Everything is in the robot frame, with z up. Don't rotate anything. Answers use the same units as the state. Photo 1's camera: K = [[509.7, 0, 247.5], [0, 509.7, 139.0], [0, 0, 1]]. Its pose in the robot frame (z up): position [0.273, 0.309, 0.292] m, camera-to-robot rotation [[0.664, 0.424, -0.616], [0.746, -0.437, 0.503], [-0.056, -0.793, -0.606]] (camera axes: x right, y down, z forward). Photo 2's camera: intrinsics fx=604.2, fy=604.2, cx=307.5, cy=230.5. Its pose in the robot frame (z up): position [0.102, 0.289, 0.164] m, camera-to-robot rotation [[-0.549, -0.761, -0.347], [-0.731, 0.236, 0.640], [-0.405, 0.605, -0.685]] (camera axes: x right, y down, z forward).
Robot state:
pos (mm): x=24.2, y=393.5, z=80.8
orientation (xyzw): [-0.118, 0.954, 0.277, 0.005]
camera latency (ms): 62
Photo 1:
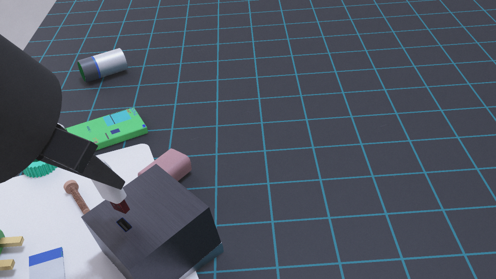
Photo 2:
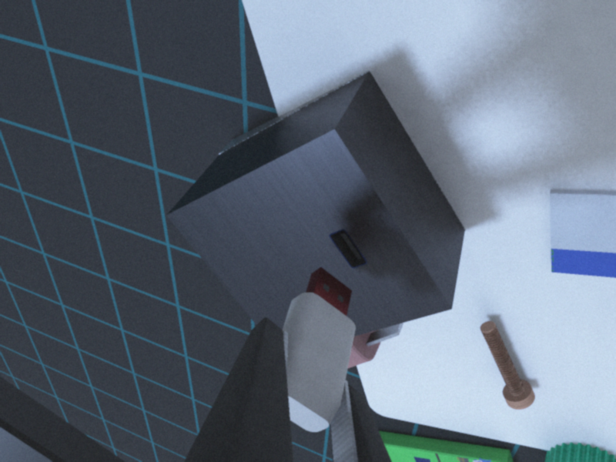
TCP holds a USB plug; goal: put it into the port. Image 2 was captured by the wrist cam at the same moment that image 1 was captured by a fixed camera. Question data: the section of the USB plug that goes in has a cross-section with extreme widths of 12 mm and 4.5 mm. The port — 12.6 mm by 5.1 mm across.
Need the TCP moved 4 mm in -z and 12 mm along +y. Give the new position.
x=24.2, y=405.5, z=76.8

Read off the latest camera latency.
62 ms
